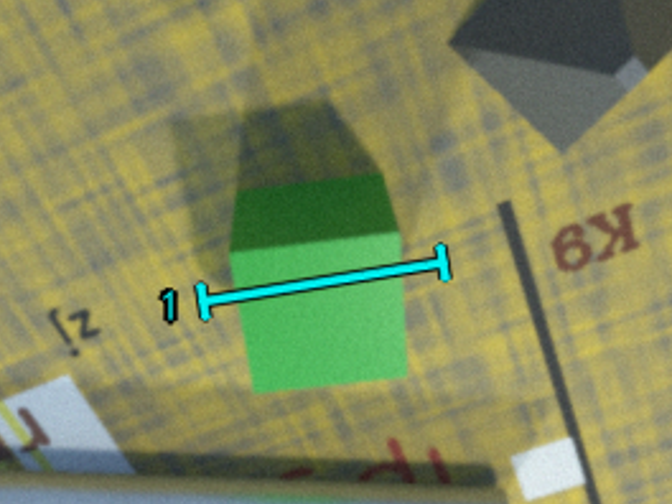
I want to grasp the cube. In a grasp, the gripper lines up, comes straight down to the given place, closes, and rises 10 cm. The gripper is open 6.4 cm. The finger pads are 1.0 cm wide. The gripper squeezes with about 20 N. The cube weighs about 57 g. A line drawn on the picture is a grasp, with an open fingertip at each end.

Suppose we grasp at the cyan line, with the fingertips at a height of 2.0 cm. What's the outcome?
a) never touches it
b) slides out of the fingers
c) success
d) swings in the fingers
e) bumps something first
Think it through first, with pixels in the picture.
Open fingertips: (203, 301) and (443, 262)
Way in: clear.
The fingers overlap it by 2.0 cm from their tips.
Width at the pads: 3.9 cm
Once gripped, the pads press on it head-on.
Weight: about 57 g
Center of mass: (319, 281), 0.1 cm horizontally from the middle of where it's gripped
The pads can hold that.
Answer: c
